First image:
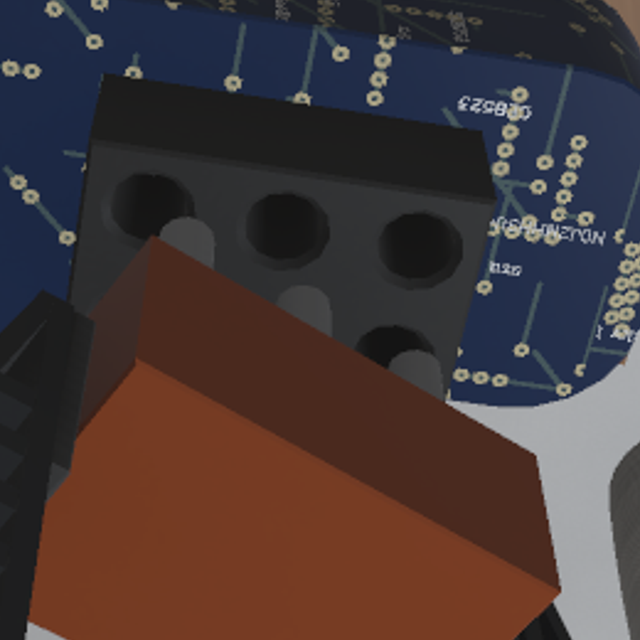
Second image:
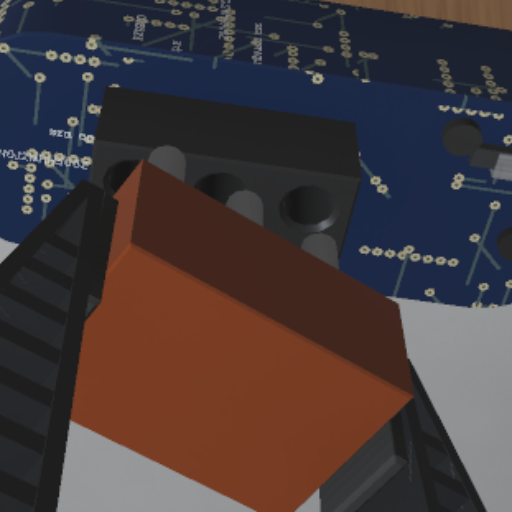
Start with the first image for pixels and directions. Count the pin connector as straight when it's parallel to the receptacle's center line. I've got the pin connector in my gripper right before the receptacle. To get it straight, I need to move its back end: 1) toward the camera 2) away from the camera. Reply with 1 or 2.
1

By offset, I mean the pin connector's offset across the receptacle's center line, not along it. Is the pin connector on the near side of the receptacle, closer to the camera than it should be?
No

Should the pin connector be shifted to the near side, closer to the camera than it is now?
Yes

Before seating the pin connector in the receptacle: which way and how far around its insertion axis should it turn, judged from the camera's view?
counterclockwise 25°

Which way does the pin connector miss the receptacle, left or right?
left

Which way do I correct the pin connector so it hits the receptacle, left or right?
right
